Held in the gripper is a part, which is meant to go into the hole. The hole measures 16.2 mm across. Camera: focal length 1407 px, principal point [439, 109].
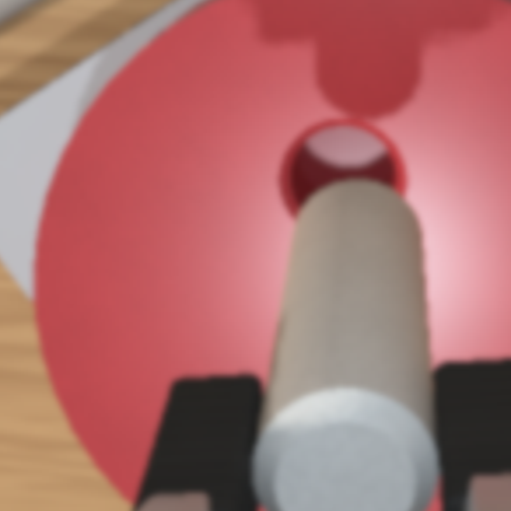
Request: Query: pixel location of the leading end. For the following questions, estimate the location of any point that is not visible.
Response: [358, 235]
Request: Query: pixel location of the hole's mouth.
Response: [343, 181]
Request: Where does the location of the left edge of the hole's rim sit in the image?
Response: [289, 181]
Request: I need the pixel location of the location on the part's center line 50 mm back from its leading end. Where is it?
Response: [347, 450]
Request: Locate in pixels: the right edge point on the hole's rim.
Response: [396, 180]
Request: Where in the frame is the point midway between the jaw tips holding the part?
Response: [350, 408]
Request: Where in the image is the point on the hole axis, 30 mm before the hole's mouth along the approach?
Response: [334, 239]
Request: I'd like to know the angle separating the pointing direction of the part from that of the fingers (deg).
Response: 0 degrees
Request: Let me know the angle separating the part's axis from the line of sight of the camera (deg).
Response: 22 degrees
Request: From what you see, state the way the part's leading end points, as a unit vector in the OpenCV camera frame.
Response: [-0.04, -0.29, 0.96]
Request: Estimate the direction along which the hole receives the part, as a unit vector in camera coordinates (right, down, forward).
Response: [-0.03, -0.20, 0.98]
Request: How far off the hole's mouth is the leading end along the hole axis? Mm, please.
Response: Hard to tell when looking along the axis: about 25 to 47 mm. A look from the side would help.
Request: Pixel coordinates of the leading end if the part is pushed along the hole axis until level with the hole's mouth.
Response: [365, 158]
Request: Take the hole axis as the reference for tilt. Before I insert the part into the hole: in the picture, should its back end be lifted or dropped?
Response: Lifted
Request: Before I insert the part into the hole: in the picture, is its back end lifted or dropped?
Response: Dropped
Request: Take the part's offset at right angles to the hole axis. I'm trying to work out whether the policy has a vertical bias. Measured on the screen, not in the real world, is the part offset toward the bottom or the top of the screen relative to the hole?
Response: Top
